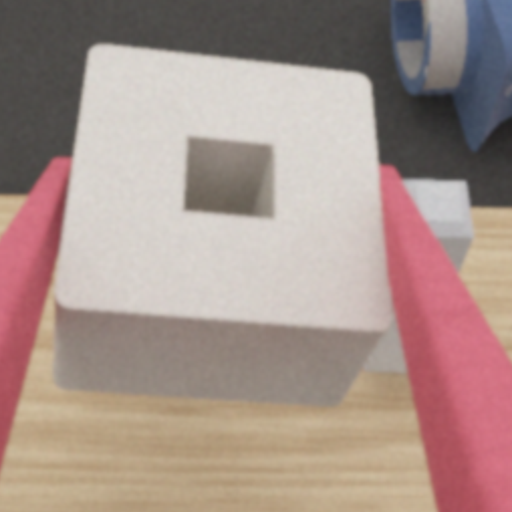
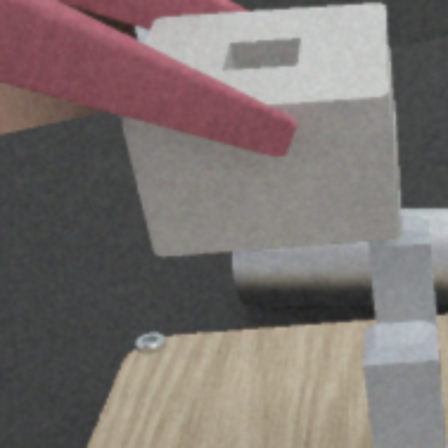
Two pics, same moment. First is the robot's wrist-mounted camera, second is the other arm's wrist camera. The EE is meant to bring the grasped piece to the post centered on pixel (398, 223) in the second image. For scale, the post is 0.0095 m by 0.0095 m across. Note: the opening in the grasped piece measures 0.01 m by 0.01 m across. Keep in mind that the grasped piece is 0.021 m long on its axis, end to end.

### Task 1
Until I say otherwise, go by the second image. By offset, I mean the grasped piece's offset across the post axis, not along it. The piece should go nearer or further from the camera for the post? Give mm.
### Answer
Further, 2.5 mm.

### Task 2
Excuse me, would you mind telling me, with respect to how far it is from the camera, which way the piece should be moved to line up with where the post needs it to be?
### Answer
Farther from the camera

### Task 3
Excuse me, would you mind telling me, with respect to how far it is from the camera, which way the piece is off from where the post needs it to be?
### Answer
Too near the camera

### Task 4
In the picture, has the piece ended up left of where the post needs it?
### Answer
Yes

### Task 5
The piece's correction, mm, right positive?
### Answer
16.4 mm

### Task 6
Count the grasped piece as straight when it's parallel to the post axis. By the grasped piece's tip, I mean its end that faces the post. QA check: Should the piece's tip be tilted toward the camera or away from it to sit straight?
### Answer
The tip should be tilted 7° toward the camera.

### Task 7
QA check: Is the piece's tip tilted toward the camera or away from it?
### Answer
The tip is tilted 7° away from the camera.
